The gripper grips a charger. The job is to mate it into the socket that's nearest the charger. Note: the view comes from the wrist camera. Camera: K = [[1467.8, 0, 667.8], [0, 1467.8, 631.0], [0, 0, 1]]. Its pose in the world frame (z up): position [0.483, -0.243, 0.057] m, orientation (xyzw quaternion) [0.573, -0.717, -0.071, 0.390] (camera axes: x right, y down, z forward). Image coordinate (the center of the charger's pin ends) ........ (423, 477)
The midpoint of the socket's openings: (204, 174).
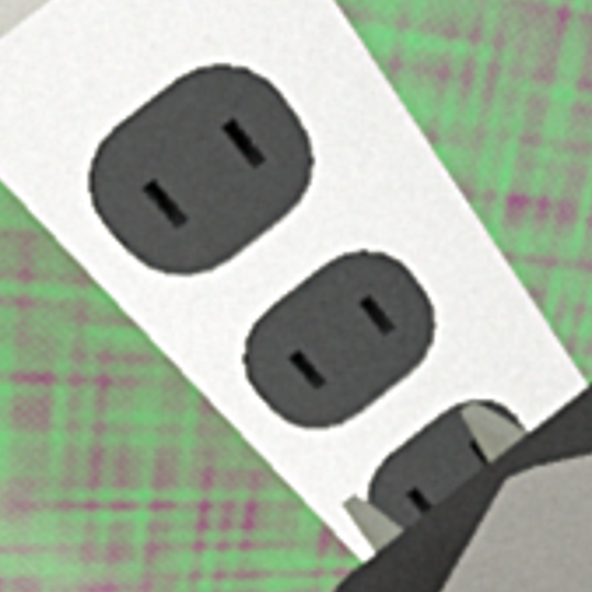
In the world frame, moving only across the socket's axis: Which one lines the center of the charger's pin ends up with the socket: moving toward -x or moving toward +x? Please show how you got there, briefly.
Move to the right ≈ 3.7 mm, along [-0.04, -1.00, 0.00]
Move toward the bottom of the picture ≈ 4.5 mm, along [-1.00, 0.04, 0.00]
x: 3.7 × -0.04 + 4.5 × -1.0 = -4.6 mm
Answer: -x
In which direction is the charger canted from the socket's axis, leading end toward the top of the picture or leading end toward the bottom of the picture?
down
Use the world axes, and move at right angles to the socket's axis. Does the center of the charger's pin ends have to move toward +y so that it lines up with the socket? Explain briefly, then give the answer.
Move to the right ≈ 3.7 mm, along [-0.04, -1.00, 0.00]
Move toward the bottom of the picture ≈ 4.5 mm, along [-1.00, 0.04, 0.00]
y: 3.7 × -1.0 + 4.5 × 0.04 = -3.5 mm
Answer: no
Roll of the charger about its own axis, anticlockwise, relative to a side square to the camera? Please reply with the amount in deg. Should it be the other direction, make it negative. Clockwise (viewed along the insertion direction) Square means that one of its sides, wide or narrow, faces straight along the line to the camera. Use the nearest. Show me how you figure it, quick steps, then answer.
Across its leading end, its midline runs from (356, 529) to (487, 427)
Square to the camera, that would run from (374, 546) to (471, 409)
So it's rolled about 20° clockwise
Answer: -20
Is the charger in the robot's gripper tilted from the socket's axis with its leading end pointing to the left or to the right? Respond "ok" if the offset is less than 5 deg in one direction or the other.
left
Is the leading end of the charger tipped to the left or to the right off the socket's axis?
left
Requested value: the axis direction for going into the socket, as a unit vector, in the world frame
[0.00, 0.00, -1.00]
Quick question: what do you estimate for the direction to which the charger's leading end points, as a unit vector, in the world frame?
[-0.12, 0.13, -0.98]
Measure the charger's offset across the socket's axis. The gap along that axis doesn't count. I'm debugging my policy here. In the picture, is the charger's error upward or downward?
Upward
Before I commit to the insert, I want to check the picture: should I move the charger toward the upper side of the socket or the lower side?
Move it toward the lower side in the picture.
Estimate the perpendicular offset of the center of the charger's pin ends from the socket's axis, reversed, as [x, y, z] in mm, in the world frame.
[-4.6, -3.5, 0.0]
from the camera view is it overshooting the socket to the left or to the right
to the left
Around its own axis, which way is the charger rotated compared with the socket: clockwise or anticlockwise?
clockwise
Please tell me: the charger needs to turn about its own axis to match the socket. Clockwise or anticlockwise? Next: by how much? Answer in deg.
7 deg anticlockwise
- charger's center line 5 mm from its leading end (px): (451, 497)
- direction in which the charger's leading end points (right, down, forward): [-0.58, -0.40, 0.71]
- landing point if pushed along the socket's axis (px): (168, 144)
